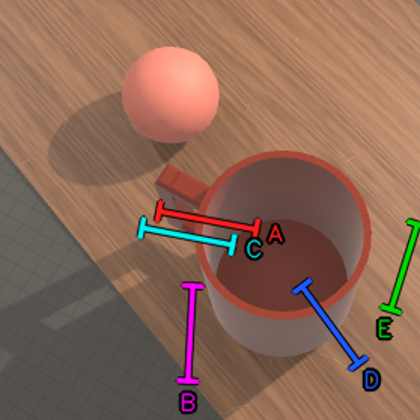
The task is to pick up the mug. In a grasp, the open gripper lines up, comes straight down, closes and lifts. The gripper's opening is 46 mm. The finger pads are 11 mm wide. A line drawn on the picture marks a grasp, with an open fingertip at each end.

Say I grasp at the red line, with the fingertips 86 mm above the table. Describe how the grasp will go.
It's held firmly, and lifts cleanly.
